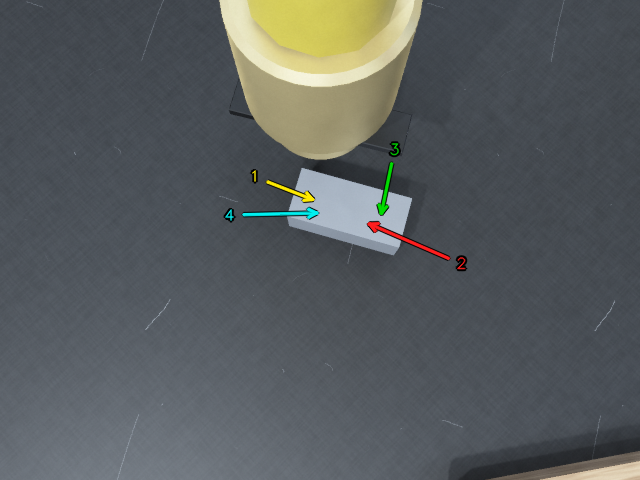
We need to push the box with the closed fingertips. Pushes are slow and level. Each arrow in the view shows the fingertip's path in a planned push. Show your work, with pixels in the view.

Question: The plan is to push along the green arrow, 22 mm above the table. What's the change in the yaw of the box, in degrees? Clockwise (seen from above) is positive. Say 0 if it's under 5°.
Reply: Center of mass: (348, 212)
Path: (391, 163) to (381, 213)
Looking along the push, its line passes 19 mm left of the center of mass.
Pushing on the left turns it clockwise.
Answer: 20
